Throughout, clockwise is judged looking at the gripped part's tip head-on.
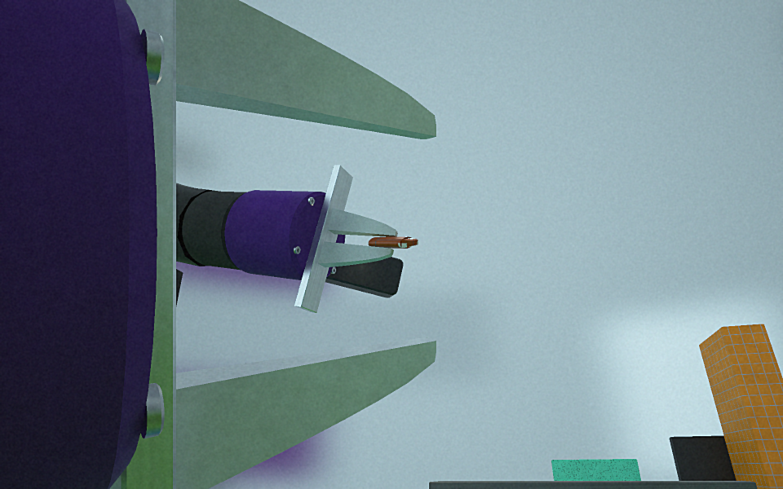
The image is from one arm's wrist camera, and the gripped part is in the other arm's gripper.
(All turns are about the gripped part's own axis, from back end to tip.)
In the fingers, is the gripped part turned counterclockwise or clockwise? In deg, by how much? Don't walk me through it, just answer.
Counterclockwise, 27°

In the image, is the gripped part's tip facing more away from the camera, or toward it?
Toward

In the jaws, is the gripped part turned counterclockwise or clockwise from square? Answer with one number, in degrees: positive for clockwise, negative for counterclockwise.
-27
